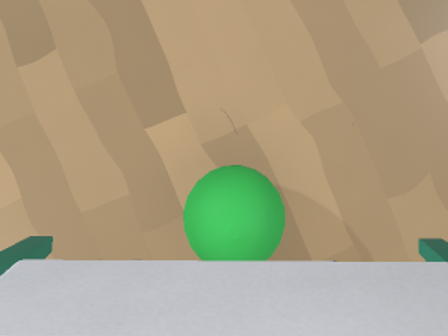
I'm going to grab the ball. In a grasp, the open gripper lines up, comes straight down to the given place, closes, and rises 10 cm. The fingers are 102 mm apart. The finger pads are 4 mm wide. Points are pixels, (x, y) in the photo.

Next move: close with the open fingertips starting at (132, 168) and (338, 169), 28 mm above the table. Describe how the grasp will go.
A finger catches its edge, and pushes it aside.
